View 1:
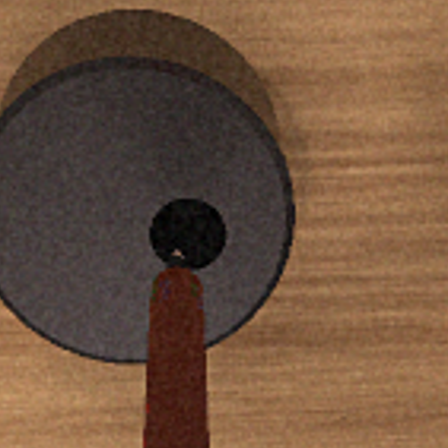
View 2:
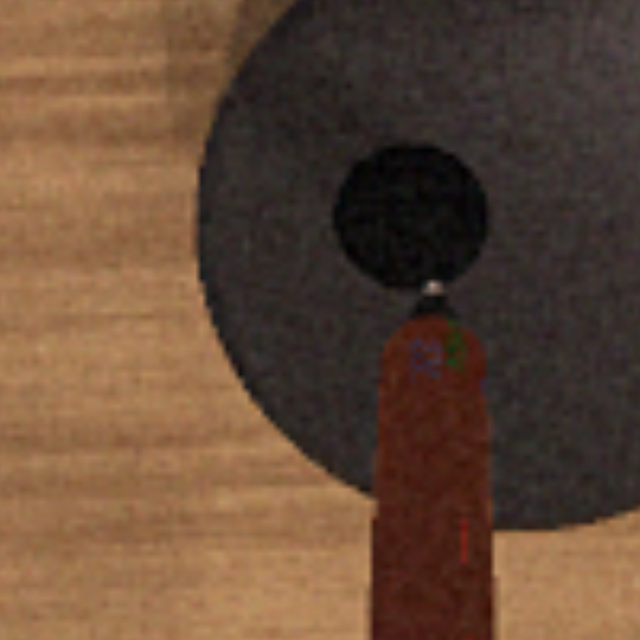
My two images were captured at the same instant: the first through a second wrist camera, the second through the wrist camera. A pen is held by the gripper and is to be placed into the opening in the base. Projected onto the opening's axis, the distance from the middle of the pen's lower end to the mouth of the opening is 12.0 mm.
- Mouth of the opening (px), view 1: (188, 234)
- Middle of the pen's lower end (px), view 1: (177, 252)
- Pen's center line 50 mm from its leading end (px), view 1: (176, 389)
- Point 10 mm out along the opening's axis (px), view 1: (188, 255)
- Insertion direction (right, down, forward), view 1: [-0.08, -0.44, 0.90]
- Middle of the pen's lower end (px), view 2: (433, 285)
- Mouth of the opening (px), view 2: (411, 218)
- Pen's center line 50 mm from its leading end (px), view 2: (432, 567)
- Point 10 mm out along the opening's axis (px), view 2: (410, 260)
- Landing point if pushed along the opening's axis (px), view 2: (433, 233)
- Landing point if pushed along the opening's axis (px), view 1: (177, 227)
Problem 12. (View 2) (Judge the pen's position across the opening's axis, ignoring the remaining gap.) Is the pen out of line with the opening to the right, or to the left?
right
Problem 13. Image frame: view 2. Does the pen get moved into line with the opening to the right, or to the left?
left
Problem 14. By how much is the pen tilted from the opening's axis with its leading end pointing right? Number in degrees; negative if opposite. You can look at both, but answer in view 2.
0
